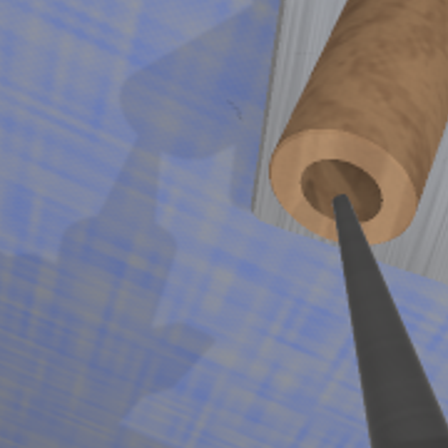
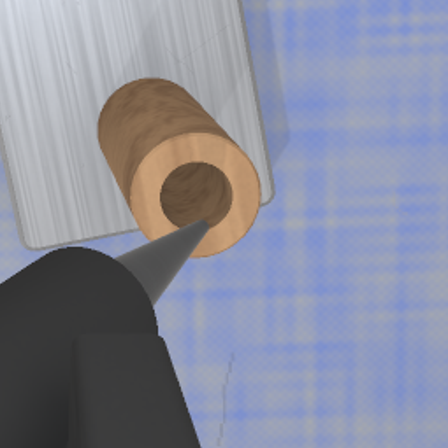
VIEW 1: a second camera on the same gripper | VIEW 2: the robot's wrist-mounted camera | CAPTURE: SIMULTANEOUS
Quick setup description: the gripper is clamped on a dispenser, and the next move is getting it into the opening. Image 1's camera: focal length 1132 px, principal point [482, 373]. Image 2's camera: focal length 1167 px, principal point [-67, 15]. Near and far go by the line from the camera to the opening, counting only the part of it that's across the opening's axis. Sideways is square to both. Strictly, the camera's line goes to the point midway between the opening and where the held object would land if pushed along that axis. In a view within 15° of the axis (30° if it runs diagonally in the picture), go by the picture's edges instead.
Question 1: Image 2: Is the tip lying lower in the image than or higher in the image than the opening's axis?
lower
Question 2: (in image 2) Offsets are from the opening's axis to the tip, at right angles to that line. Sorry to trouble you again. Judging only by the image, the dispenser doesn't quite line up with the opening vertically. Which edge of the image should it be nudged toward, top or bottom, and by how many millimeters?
Top, 3.0 mm
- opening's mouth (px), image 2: [196, 196]
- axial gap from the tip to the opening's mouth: 4.0 mm
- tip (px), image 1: [340, 199]
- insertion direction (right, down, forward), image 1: [0.20, -0.77, 0.61]
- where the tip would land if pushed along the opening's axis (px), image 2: [196, 217]
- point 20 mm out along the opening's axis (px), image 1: [291, 314]
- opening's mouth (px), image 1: [341, 192]
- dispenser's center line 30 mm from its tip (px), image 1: [407, 429]
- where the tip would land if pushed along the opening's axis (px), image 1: [349, 176]
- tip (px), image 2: [202, 226]
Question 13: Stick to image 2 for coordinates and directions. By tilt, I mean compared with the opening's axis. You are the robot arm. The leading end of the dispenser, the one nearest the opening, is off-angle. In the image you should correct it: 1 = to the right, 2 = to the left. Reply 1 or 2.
2
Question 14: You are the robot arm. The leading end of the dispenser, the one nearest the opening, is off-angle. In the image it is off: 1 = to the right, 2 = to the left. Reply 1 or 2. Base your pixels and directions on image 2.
1
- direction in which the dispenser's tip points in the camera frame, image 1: [-0.29, -0.87, 0.39]
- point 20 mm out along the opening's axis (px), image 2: [229, 245]
